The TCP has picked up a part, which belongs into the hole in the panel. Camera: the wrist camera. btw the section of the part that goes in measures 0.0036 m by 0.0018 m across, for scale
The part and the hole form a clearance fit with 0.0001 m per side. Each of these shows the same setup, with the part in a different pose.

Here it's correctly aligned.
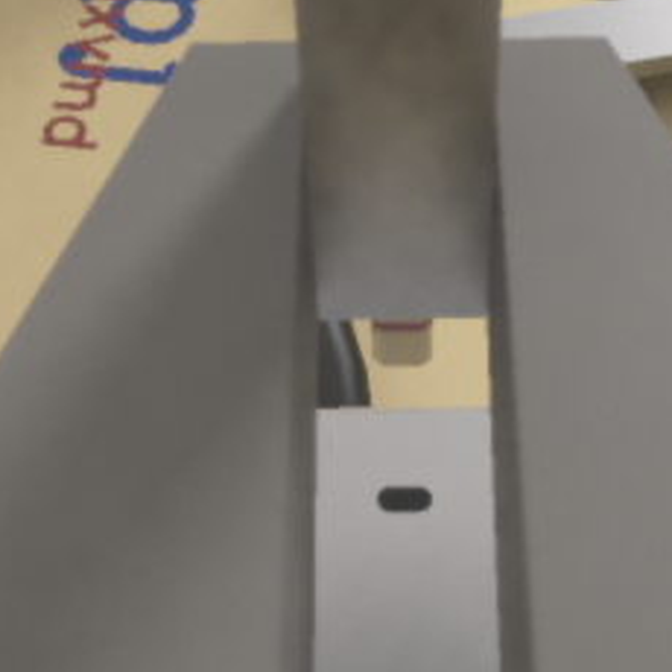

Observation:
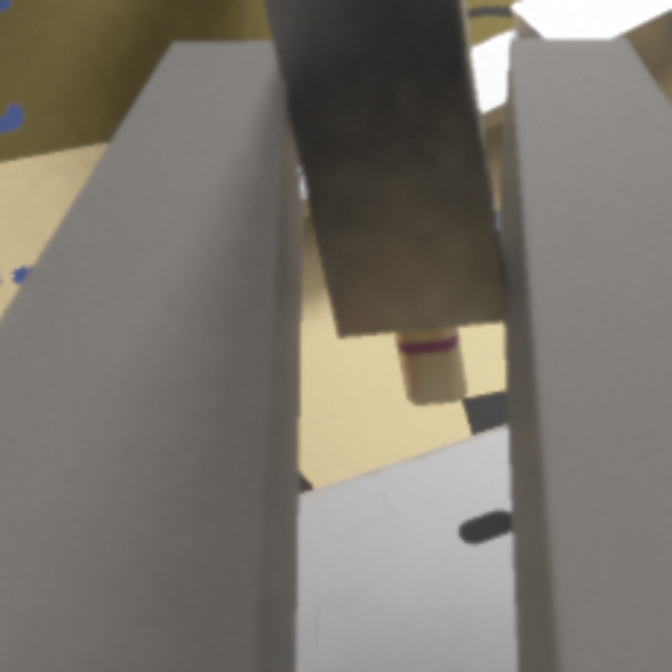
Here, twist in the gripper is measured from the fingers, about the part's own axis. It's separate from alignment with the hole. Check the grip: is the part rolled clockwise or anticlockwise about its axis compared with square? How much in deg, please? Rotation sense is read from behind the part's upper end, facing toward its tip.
3° clockwise

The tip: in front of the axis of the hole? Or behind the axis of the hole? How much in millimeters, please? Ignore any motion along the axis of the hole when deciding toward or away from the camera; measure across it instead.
1 mm in front

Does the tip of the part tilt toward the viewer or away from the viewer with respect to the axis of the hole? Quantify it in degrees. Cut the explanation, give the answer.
11° toward

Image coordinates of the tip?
(437, 394)

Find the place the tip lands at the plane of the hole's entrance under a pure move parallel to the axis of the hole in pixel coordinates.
(448, 544)

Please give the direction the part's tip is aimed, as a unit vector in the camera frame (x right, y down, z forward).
[0.15, 0.79, 0.59]

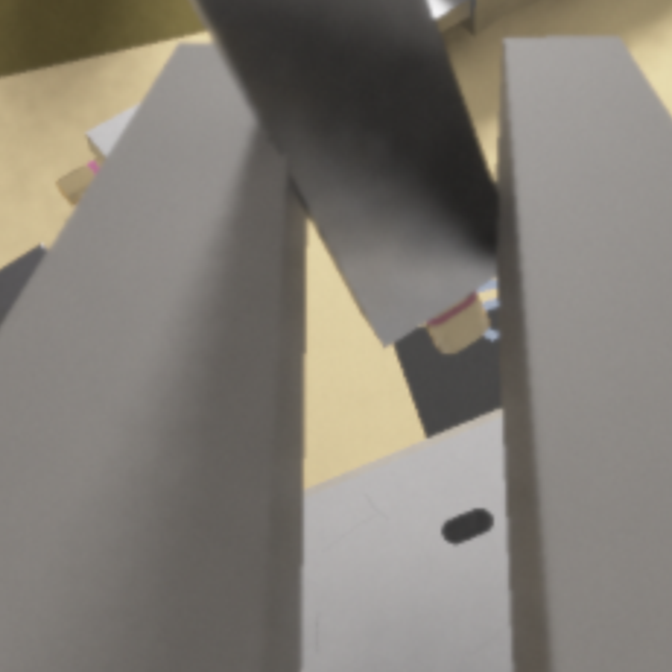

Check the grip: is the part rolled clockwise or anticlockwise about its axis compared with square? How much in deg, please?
29° anticlockwise

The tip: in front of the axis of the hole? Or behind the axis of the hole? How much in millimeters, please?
2 mm behind

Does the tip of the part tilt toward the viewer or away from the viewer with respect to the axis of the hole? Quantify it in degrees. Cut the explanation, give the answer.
6° away

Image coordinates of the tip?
(462, 333)

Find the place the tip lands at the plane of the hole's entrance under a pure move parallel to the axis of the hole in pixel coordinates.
(457, 494)

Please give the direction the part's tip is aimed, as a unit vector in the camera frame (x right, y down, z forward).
[0.25, 0.48, 0.84]

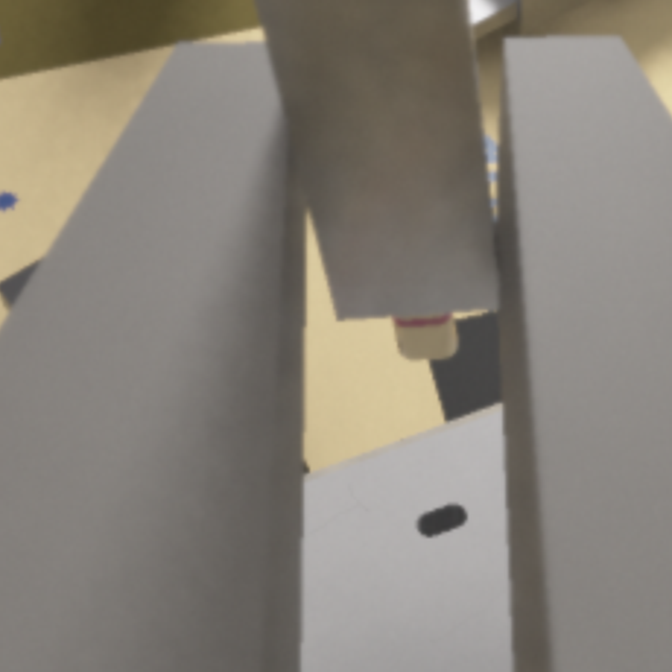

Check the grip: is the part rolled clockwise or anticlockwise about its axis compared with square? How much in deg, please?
0°

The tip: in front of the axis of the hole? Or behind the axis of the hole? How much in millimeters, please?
2 mm in front

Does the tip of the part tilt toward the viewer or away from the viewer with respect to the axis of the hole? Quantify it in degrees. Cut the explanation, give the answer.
1° away

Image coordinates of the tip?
(428, 347)

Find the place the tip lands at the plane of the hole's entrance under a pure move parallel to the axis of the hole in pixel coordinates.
(439, 541)

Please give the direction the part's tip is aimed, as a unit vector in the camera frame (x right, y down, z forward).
[0.11, 0.54, 0.83]

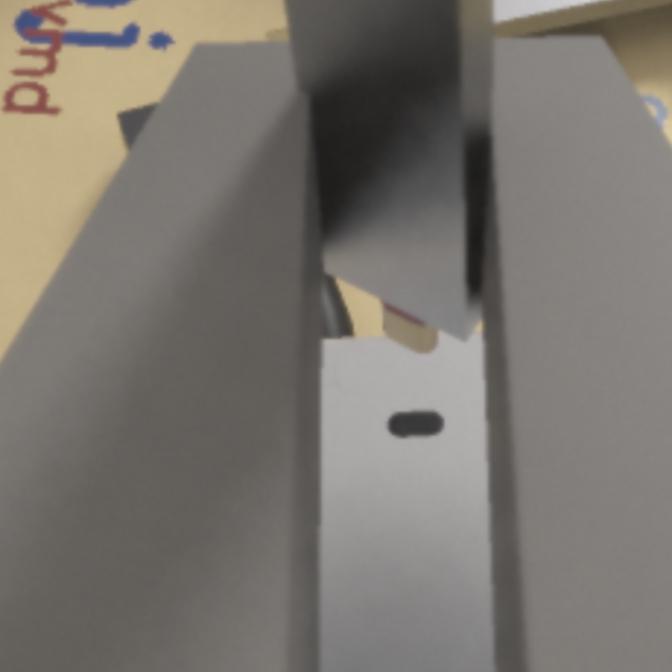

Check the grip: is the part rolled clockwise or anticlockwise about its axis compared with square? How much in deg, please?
31° clockwise

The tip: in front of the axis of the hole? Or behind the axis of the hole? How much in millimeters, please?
1 mm in front

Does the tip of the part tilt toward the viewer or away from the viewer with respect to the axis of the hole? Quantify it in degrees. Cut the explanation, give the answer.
6° away

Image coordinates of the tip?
(411, 335)

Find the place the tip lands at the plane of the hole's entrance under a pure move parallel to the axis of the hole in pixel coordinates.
(411, 438)

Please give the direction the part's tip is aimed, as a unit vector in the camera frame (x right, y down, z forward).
[0.05, 0.48, 0.87]

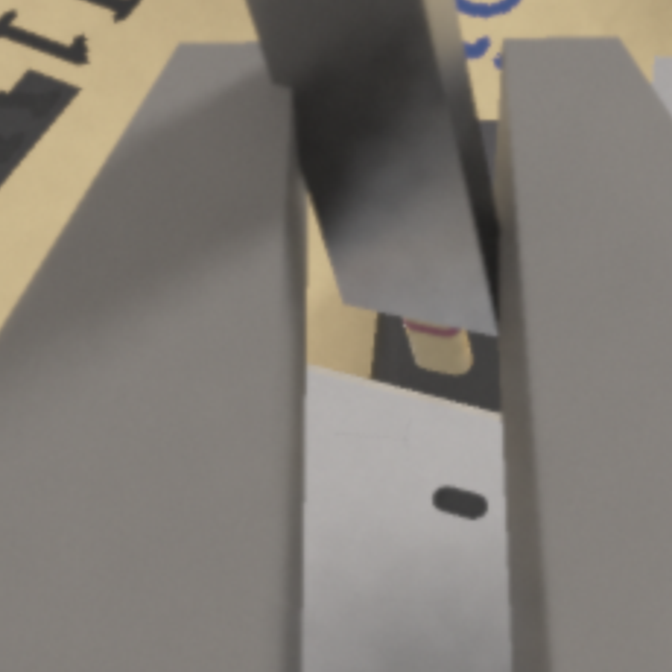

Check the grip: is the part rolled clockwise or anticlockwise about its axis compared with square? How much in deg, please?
22° clockwise

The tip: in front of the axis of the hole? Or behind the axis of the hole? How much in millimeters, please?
1 mm behind

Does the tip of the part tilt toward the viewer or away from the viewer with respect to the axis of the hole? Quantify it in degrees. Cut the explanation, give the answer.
2° toward

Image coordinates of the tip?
(443, 360)

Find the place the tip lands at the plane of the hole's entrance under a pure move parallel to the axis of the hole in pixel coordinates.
(453, 488)

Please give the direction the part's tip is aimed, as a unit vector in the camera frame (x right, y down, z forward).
[0.18, 0.61, 0.78]

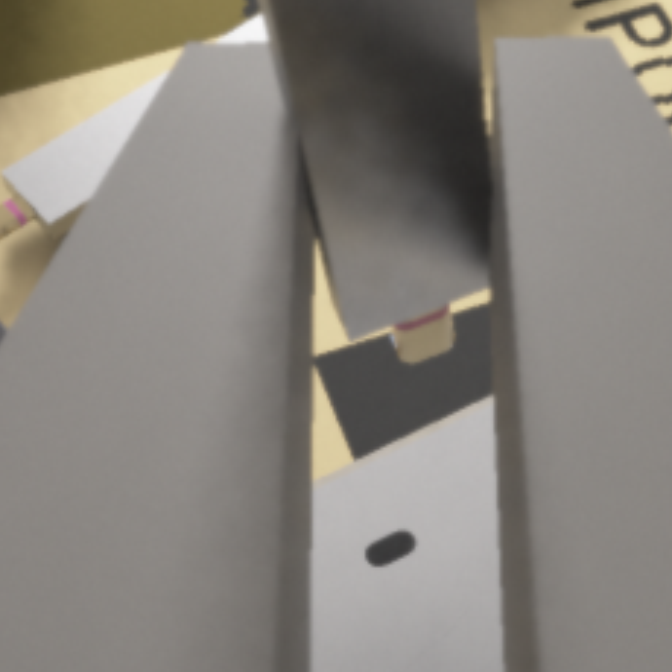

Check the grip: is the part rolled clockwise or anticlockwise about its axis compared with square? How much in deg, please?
21° anticlockwise

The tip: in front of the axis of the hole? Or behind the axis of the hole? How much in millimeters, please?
2 mm behind

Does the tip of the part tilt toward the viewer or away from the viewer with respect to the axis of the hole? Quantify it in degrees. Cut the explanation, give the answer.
3° away

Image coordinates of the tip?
(425, 345)

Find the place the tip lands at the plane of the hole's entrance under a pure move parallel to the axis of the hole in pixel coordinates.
(424, 528)

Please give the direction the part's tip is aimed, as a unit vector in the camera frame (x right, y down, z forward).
[0.10, 0.53, 0.84]

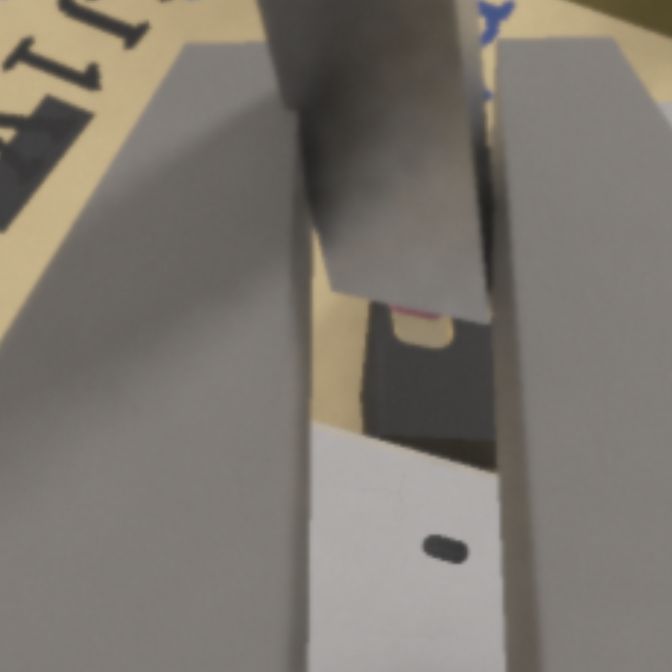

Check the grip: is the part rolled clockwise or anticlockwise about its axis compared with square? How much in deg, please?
16° clockwise

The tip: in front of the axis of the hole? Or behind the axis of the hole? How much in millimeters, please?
3 mm in front

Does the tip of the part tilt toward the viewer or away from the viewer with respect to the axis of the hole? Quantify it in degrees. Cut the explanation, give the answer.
4° away

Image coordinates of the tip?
(423, 332)

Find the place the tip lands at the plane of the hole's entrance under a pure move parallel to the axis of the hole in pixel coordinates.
(436, 582)

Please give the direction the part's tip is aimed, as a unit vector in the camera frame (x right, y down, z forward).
[0.10, 0.47, 0.88]
